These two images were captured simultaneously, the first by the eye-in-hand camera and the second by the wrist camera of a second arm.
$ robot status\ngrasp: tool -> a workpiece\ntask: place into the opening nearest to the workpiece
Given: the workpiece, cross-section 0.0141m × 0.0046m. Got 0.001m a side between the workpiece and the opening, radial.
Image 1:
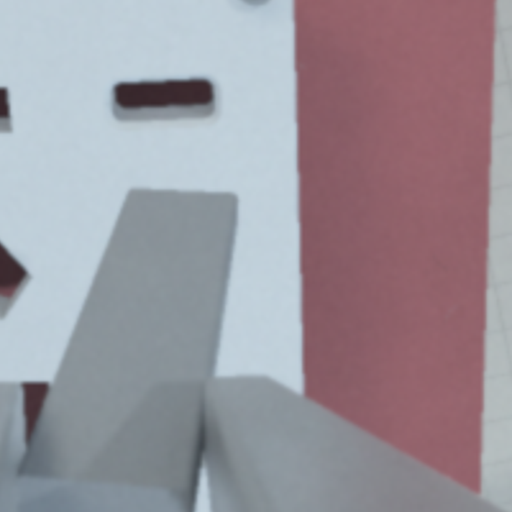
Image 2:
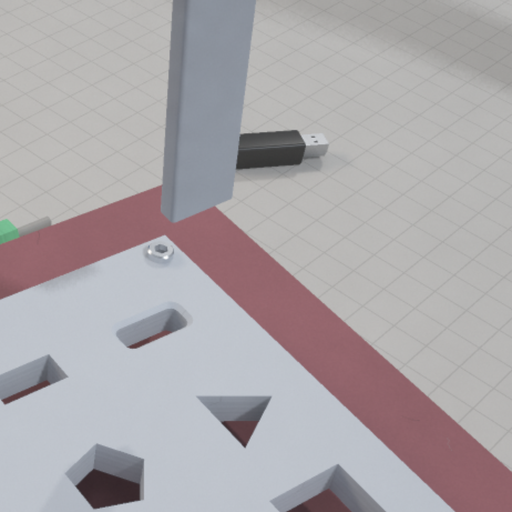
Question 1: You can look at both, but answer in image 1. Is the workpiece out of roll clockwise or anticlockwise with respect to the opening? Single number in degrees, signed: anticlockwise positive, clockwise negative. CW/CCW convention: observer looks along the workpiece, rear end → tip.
-3
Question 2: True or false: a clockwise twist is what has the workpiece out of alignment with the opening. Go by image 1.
True
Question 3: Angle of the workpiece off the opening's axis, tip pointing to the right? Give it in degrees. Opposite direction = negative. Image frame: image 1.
6
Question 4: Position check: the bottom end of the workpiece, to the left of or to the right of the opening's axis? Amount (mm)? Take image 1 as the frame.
right, 3.6 mm
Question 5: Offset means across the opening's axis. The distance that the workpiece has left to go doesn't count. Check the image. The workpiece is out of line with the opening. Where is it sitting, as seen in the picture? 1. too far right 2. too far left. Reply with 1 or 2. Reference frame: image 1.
1
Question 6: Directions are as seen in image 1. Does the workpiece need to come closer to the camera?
Yes.
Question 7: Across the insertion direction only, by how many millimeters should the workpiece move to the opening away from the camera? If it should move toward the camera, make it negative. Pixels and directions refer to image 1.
-3.0 mm
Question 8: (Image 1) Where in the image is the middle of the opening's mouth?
x=162, y=102
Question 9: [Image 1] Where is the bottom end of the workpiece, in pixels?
x=182, y=206
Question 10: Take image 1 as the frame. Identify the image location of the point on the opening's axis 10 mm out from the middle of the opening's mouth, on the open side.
x=160, y=123
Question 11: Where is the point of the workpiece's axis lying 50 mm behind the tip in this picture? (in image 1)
x=118, y=445
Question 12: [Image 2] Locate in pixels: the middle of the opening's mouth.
x=152, y=324
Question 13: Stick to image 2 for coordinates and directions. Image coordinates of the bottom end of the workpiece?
x=196, y=204
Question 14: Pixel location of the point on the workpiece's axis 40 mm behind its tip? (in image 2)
x=213, y=15
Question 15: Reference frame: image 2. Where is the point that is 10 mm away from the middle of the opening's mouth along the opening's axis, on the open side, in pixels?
x=158, y=289
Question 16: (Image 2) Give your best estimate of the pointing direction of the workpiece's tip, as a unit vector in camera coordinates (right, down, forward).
[0.01, 0.63, 0.78]
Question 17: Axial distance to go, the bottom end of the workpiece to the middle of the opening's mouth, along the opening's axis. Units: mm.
33.2 mm
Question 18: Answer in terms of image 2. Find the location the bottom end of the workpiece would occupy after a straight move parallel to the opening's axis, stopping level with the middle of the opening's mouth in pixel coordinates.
x=174, y=329
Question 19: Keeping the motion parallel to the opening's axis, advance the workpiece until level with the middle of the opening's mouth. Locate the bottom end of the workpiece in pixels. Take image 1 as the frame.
x=185, y=122
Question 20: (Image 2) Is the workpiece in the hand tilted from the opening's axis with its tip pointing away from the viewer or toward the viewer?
away
